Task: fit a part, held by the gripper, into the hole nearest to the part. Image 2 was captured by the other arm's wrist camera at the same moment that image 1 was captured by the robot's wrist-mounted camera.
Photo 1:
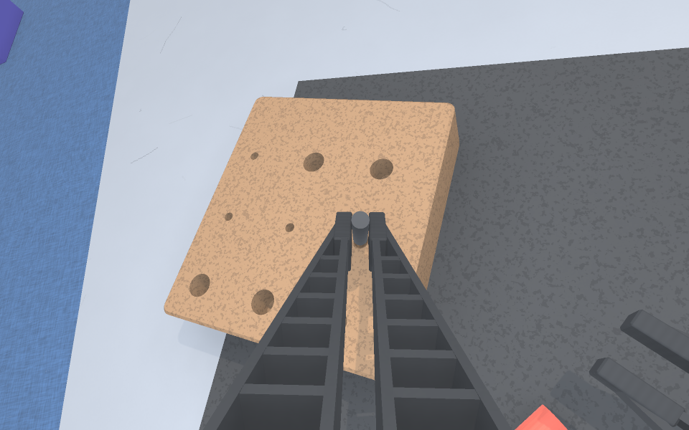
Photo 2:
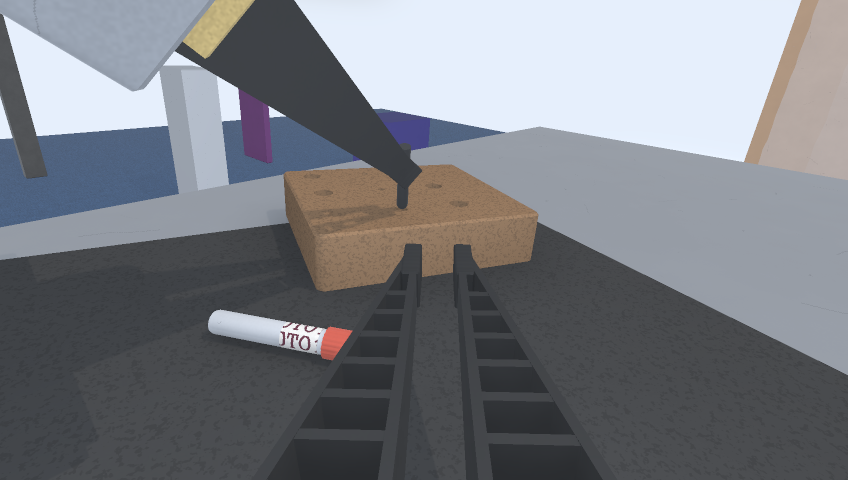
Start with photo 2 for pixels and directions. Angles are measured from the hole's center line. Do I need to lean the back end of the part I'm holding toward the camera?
No.

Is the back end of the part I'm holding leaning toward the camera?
Yes.
